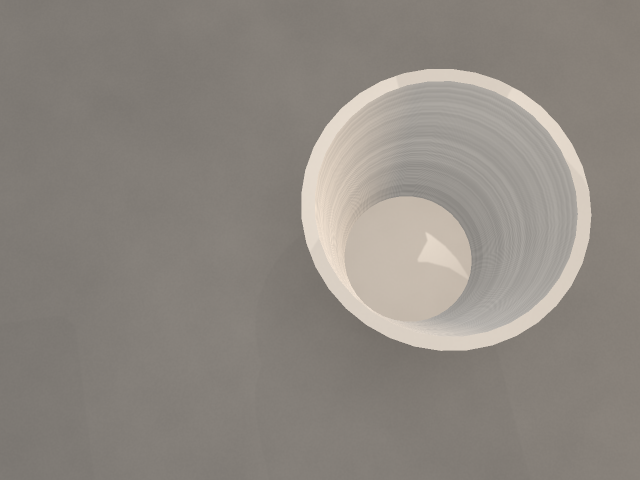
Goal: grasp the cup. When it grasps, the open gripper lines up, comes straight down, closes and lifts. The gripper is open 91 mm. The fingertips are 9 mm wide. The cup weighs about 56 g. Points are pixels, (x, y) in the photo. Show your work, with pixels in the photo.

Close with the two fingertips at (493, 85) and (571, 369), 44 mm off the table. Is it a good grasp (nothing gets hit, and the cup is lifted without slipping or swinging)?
Way in: clear.
The fingers overlap it by 37 mm from their tips.
They meet a corner or a slope.
That's too steep for friction to hold.
Answer: No.
